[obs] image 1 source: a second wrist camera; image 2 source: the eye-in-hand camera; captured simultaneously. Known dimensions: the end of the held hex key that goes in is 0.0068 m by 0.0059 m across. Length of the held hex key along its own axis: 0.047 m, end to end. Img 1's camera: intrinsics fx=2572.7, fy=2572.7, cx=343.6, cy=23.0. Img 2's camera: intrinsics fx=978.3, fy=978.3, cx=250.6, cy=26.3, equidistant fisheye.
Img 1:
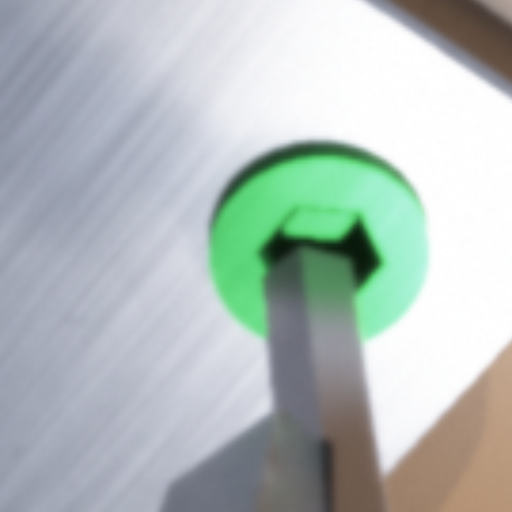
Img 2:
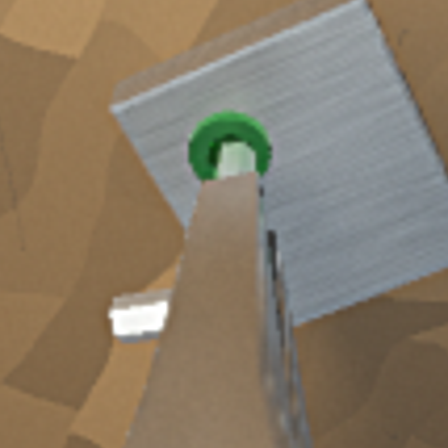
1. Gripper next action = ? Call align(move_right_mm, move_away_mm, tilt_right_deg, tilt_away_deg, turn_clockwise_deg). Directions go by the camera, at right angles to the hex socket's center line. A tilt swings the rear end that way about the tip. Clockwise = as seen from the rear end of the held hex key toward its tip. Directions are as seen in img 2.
align(-1.2, 0.7, 1, 2, -13)
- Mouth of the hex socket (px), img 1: (321, 257)
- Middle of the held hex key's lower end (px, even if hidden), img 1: (309, 285)
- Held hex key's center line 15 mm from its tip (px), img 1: (325, 423)
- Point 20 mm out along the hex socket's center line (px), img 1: (332, 434)
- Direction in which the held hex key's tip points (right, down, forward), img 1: [-0.08, -0.46, 0.88]
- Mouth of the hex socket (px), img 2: (229, 155)
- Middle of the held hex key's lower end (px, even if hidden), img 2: (236, 156)
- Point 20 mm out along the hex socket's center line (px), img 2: (226, 218)
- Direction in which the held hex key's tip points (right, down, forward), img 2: [0.03, -0.35, 0.94]
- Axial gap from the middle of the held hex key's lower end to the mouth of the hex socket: 1.6 mm
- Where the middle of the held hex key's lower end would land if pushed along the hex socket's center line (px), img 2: (236, 152)
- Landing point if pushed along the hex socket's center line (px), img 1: (308, 273)
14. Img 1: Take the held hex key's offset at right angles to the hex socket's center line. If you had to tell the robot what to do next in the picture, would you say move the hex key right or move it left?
I'd say move it right.
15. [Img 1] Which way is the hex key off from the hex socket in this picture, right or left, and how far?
Left, 0.9 mm
